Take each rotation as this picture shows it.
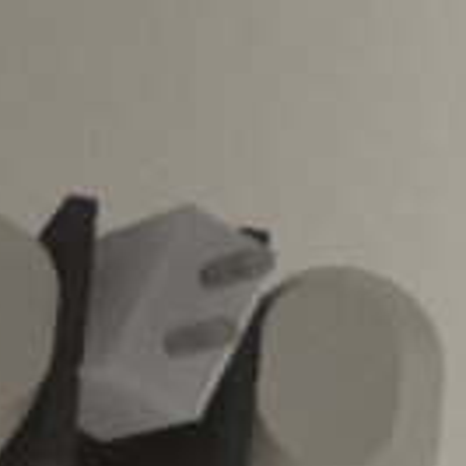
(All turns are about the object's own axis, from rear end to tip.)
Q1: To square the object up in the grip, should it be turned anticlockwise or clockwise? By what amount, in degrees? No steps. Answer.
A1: 18° anticlockwise
